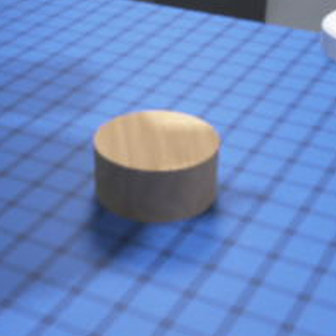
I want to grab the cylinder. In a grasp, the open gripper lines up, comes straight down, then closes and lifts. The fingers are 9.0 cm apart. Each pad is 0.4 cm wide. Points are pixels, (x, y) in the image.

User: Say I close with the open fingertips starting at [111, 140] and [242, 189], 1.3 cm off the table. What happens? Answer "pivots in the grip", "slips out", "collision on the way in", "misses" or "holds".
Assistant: holds
